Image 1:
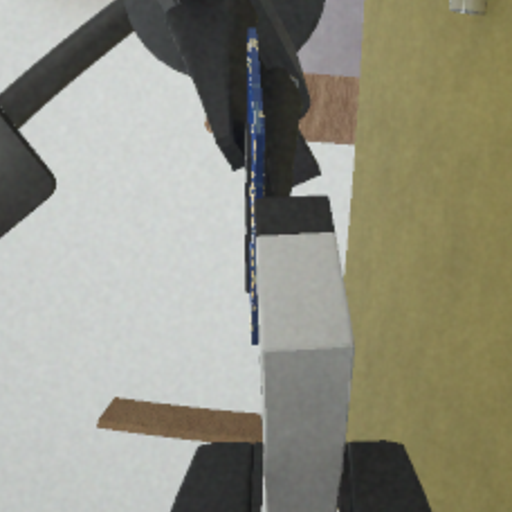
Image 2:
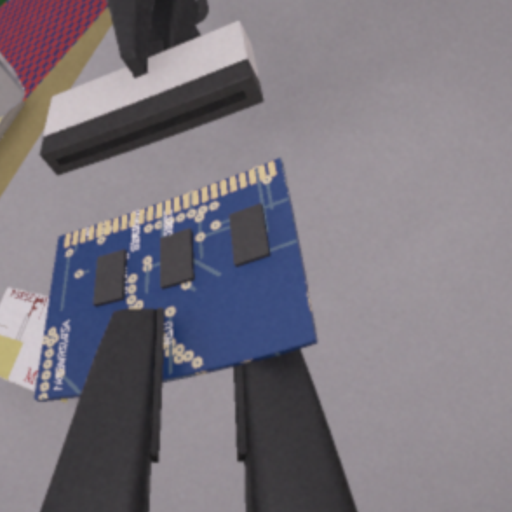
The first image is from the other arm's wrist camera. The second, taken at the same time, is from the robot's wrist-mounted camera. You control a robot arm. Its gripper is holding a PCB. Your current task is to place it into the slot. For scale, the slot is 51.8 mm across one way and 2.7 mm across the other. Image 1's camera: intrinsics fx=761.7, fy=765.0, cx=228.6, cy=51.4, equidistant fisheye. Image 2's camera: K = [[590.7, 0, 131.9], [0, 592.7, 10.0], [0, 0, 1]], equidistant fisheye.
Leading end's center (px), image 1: (257, 252)
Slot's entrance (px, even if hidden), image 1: (291, 351)
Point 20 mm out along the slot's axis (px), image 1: (283, 258)
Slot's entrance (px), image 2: (146, 131)
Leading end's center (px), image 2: (163, 203)
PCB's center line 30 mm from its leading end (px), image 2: (163, 335)
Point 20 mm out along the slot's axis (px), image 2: (145, 192)
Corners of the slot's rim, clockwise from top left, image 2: (55, 159), (243, 90), (247, 98), (60, 166)
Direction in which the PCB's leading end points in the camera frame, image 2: [0.04, -0.51, 0.86]
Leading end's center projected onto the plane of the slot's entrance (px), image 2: (163, 111)
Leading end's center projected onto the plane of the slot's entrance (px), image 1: (263, 379)
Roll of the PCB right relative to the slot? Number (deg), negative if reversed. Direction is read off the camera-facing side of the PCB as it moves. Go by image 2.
-2.5
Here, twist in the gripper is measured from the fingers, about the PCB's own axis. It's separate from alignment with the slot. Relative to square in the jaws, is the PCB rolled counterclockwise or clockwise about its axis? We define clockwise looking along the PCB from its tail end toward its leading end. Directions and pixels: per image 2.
Counterclockwise
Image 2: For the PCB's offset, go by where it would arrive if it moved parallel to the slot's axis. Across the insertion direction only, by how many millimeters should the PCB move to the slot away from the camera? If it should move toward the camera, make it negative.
+6.5 mm
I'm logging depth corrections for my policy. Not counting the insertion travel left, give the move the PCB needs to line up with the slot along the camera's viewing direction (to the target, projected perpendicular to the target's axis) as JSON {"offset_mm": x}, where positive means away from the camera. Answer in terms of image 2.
{"offset_mm": 6.5}
